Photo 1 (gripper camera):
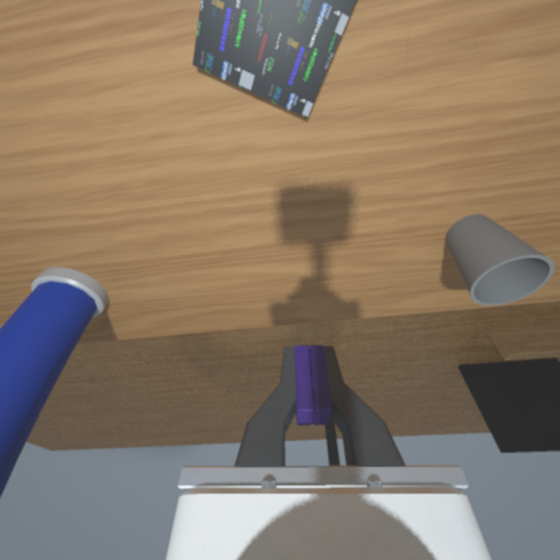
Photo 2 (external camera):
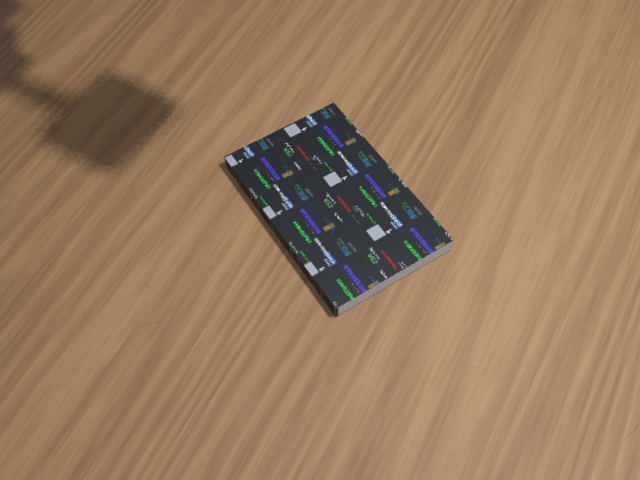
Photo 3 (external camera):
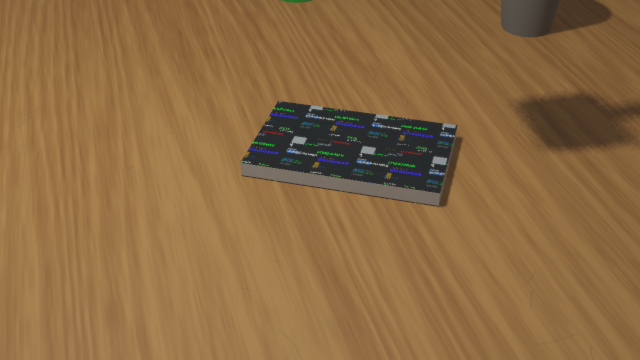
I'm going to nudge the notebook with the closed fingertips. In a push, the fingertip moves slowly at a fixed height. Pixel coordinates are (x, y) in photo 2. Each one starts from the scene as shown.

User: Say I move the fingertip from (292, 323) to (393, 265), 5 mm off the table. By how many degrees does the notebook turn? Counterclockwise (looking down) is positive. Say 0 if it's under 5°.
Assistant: 33

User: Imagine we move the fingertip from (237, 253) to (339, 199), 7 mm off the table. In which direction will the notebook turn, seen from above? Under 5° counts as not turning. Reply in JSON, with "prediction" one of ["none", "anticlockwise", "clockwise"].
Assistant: {"prediction": "none"}

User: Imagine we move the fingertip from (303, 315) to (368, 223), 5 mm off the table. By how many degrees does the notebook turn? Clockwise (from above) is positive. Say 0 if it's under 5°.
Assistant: -36

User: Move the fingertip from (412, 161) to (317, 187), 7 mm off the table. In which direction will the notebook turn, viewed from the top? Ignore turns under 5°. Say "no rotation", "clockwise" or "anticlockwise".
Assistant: anticlockwise

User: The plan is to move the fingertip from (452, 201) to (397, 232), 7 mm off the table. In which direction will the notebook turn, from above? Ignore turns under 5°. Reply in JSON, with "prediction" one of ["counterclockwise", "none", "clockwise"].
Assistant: {"prediction": "clockwise"}

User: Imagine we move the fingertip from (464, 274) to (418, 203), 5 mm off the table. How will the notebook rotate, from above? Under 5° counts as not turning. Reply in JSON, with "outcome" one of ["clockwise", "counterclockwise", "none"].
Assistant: {"outcome": "counterclockwise"}

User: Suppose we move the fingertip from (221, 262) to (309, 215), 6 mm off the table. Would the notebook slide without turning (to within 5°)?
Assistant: Yes.

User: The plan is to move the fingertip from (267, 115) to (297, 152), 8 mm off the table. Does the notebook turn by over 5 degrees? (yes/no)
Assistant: no

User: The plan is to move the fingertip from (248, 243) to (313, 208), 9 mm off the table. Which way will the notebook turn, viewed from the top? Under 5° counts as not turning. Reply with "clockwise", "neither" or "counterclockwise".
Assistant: neither

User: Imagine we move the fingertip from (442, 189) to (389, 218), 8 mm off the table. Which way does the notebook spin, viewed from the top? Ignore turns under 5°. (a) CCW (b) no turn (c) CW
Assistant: c

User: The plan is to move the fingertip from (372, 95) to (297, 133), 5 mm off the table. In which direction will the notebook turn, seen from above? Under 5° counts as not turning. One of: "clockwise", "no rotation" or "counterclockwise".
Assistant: counterclockwise

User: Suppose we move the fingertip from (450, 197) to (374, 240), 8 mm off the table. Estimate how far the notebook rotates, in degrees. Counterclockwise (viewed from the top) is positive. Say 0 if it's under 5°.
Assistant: -28

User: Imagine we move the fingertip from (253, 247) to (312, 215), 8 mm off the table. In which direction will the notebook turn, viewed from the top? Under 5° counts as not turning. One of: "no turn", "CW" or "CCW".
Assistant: no turn

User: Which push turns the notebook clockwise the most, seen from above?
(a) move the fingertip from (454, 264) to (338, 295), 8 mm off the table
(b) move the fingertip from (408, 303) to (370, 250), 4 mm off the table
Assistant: (a)
